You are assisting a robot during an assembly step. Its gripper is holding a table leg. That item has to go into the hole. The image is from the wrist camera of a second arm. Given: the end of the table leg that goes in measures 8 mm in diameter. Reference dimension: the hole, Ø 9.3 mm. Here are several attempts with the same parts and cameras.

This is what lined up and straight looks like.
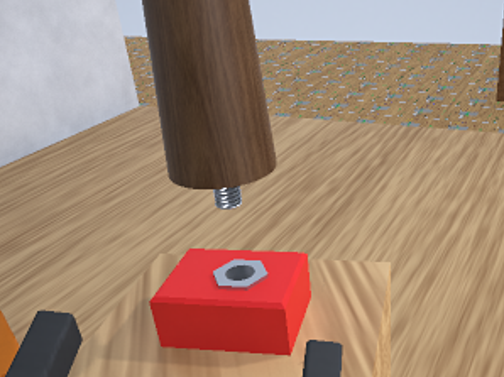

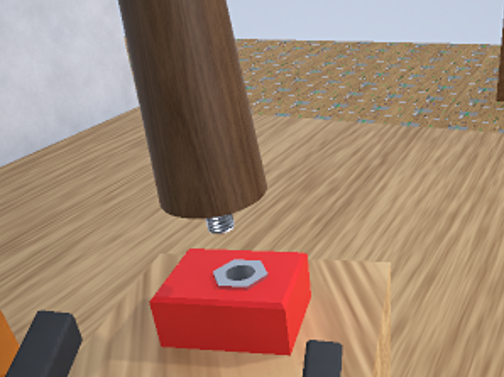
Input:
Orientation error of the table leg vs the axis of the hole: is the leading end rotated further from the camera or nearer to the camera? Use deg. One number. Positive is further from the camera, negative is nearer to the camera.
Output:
1
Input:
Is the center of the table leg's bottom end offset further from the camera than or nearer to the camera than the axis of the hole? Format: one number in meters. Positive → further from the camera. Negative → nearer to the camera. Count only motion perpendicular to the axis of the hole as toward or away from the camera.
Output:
-0.0020
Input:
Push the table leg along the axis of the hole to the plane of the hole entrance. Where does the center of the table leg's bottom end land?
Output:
(230,277)

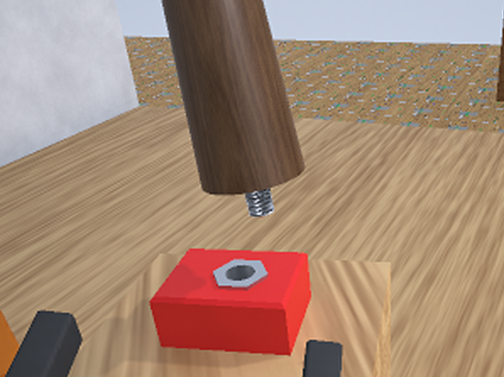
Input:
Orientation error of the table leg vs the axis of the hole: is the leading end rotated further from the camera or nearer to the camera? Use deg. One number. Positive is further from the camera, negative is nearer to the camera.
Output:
-6
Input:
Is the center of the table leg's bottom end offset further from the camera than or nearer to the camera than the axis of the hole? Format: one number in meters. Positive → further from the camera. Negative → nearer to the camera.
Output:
0.0000
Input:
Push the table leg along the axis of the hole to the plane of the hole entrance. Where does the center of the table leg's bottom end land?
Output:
(269,268)

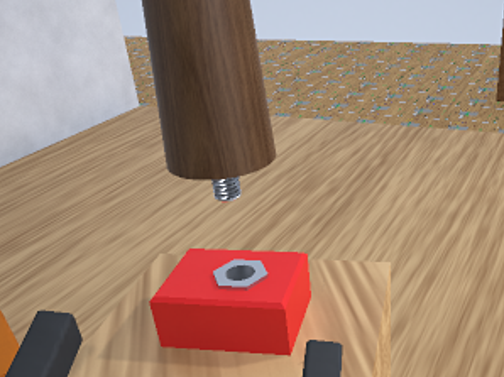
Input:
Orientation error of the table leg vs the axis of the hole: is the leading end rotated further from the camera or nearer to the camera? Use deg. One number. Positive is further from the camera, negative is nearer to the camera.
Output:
0
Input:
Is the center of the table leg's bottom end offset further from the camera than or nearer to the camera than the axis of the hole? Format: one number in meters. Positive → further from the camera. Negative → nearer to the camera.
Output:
0.0001
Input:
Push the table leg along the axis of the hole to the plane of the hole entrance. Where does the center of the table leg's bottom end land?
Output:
(240,272)

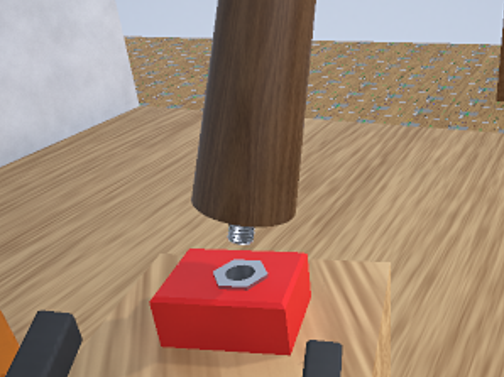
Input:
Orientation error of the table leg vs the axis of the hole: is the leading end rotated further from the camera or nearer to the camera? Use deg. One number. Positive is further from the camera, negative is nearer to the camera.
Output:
-1
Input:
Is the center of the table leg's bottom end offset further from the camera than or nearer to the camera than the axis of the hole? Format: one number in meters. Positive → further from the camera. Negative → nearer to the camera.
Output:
-0.0005
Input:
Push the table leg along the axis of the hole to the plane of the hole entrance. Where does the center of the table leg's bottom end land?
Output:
(245,272)

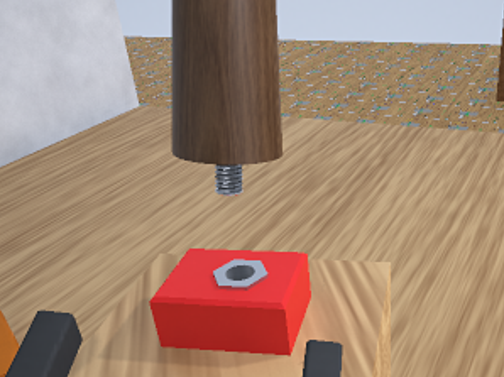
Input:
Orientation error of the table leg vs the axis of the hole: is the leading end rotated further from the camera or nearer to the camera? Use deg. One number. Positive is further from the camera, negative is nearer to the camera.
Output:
-7
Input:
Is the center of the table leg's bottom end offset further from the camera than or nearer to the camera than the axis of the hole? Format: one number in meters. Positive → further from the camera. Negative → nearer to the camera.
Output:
-0.0012
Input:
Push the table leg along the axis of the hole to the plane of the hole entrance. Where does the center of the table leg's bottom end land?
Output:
(242,274)

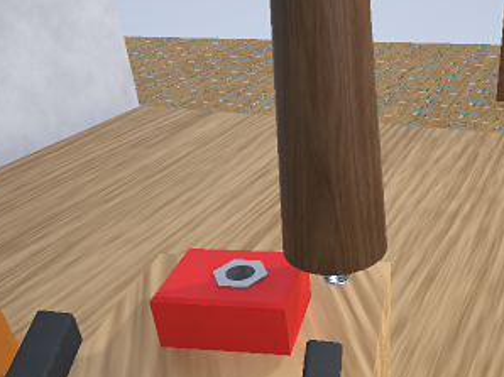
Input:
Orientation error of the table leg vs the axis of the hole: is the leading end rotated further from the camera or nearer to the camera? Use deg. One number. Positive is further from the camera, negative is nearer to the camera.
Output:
3
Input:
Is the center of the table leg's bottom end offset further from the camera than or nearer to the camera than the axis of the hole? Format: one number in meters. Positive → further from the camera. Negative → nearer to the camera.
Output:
-0.0101
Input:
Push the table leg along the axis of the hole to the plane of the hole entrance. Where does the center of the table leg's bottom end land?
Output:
(336,279)

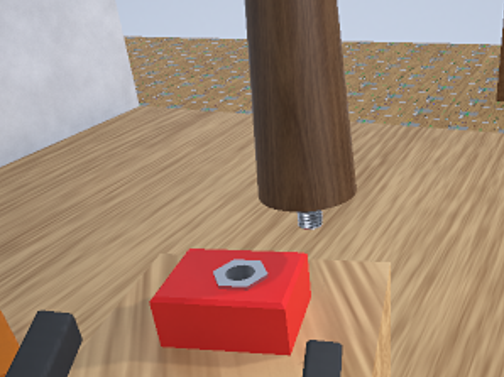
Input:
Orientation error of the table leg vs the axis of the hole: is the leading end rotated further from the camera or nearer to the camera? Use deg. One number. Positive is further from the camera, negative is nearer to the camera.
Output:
-2
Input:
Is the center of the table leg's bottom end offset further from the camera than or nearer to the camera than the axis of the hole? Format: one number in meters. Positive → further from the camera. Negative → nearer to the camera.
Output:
0.0075
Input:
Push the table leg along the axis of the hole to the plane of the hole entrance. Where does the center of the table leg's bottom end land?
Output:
(312,252)
